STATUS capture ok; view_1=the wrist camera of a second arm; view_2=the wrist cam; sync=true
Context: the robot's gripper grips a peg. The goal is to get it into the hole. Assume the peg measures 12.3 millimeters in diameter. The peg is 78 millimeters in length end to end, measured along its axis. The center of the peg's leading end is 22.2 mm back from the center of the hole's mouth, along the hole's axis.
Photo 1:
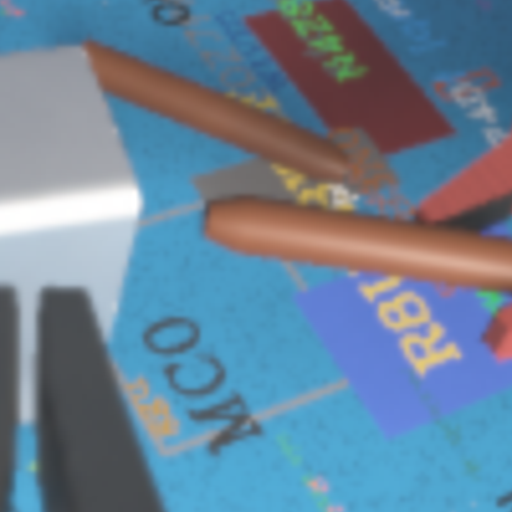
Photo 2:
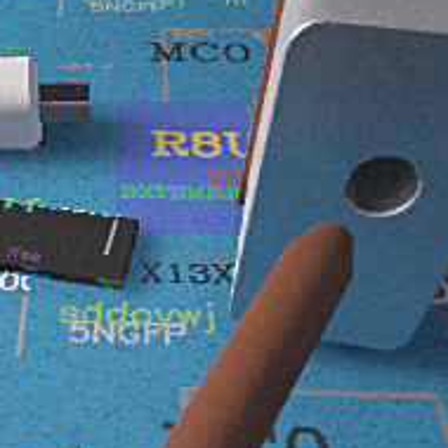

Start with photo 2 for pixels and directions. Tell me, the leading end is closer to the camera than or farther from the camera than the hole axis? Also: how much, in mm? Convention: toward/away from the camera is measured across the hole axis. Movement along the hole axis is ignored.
Closer, 6 mm
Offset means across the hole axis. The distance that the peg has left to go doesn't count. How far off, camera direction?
6 mm too close to the camera.
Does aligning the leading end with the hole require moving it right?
Yes
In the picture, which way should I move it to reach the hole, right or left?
right
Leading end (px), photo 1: (205, 218)
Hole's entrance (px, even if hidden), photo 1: (85, 206)
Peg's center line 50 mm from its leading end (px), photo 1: (434, 253)
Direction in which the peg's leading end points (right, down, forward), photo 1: [-0.99, -0.13, -0.04]
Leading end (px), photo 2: (333, 239)
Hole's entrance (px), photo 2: (382, 187)
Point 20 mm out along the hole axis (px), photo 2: (383, 254)
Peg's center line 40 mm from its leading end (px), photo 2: (239, 400)
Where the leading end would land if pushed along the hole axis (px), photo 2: (335, 165)
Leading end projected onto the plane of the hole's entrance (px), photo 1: (101, 232)
